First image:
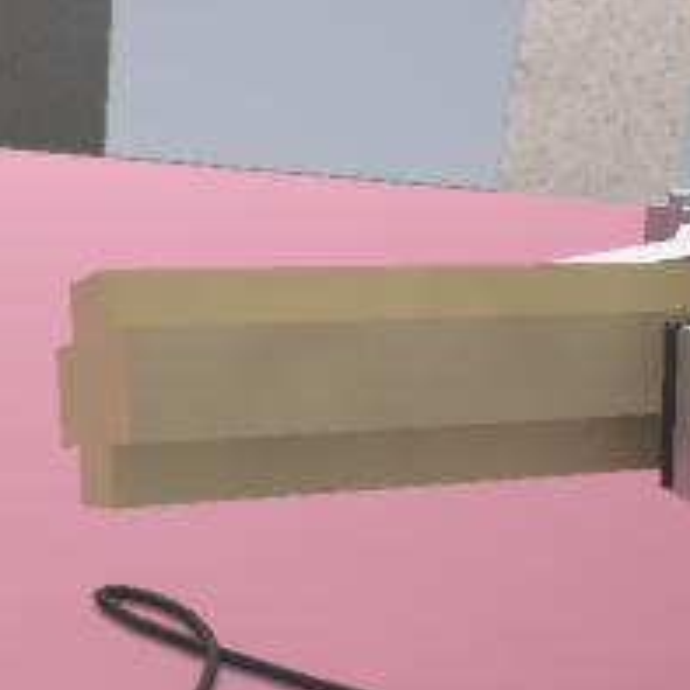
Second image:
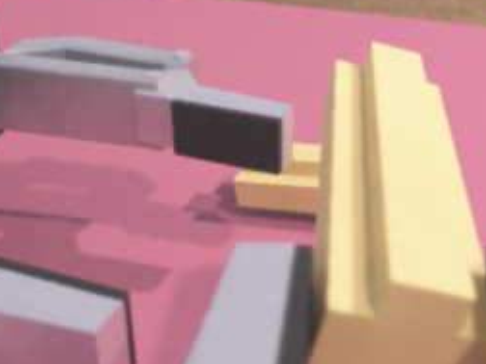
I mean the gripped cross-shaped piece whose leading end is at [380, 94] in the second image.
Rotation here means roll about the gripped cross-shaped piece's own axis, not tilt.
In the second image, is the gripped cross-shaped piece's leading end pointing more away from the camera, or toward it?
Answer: Away
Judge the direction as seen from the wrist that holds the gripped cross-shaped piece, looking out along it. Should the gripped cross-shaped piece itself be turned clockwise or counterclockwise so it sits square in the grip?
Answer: Counterclockwise
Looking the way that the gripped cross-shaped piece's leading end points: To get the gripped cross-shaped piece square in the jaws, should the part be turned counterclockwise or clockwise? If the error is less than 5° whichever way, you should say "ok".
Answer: Counterclockwise
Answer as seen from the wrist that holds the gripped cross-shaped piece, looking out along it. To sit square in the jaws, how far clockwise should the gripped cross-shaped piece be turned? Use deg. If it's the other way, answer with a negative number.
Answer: -16
